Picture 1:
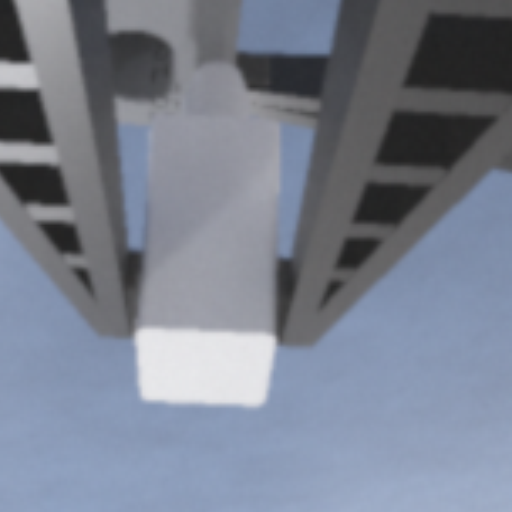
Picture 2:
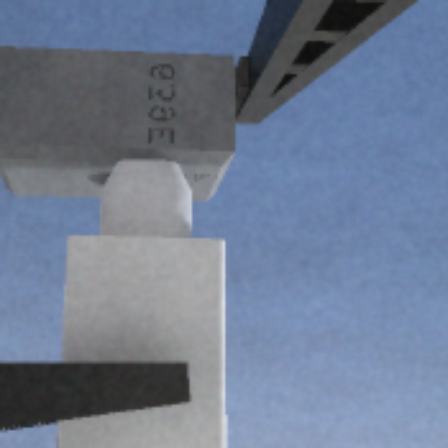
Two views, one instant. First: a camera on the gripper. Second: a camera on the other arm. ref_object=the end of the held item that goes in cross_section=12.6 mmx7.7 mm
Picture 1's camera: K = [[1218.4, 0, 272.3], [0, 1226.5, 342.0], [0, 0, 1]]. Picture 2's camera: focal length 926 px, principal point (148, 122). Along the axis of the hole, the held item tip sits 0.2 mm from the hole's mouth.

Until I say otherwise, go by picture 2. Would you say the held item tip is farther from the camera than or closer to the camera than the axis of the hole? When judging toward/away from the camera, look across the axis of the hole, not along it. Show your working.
Picture 2: tip at (147, 165), hole at (132, 181)
Picture 1: tip at (217, 83), hole at (136, 68)
Let g be the gap along the axis, d the offset away from picture 2's camera, and s the offset to the right in picture 2
s ≈ 2.0 mm
In picture 2 it looks -2.3 mm out along the axis: 0.97 g + 0.25 d = -2.3
In picture 1 it looks 9.9 mm across the axis (right is positive): -1.0 d + 0.09 s = 9.9
Solving: g = 0.1 mm, d = -9.7 mm
Answer: Closer
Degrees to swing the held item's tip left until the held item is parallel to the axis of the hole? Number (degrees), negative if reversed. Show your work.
Tip at (147, 165)
30 mm back along its center line: (141, 389)
If it were straight, that would be at (141, 389)
The difference has a component of 0.0 px right
At about 7.75 px/mm, that's 0.0 / 7.75 = 0.0 mm
Its tail end leans asin(0.0 / 30) = 0° that way
Answer: 0
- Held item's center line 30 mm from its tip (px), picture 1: (207, 309)
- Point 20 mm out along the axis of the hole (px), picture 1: (124, 215)
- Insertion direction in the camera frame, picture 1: [0.02, -0.92, 0.40]
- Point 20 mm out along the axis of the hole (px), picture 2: (128, 317)
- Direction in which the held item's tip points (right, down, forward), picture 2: [0.02, -0.95, 0.31]
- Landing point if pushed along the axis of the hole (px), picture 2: (147, 163)
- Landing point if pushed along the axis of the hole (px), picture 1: (217, 82)
